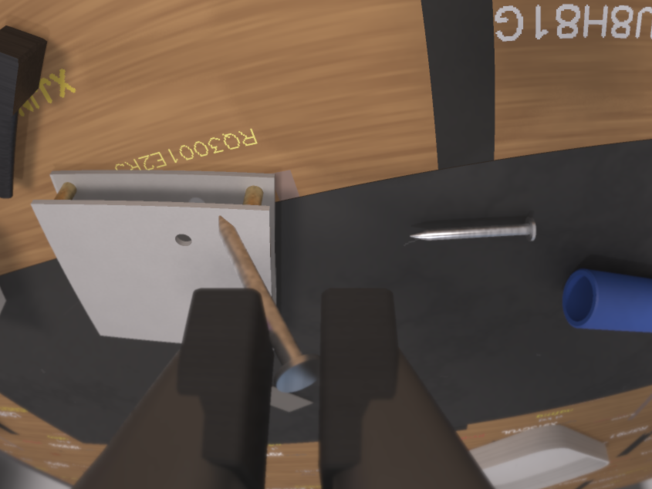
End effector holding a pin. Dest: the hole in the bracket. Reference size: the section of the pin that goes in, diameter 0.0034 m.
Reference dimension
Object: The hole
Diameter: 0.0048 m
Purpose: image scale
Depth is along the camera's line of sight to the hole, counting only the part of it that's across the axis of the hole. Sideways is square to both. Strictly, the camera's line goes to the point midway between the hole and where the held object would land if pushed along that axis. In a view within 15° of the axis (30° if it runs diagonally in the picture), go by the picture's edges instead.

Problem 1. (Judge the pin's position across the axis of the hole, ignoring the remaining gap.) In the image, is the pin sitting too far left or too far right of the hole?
Right
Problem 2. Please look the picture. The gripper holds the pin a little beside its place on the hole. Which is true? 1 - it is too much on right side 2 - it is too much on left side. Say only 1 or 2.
1
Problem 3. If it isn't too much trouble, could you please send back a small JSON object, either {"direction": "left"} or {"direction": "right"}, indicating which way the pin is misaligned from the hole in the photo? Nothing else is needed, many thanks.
{"direction": "right"}
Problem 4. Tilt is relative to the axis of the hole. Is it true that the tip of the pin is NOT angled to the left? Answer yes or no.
no
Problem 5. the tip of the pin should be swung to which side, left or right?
right
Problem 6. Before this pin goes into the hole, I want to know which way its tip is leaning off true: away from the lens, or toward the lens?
Away from the lens
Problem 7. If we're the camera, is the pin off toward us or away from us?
toward us
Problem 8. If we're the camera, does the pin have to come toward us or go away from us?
away from us
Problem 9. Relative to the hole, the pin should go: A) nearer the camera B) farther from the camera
B
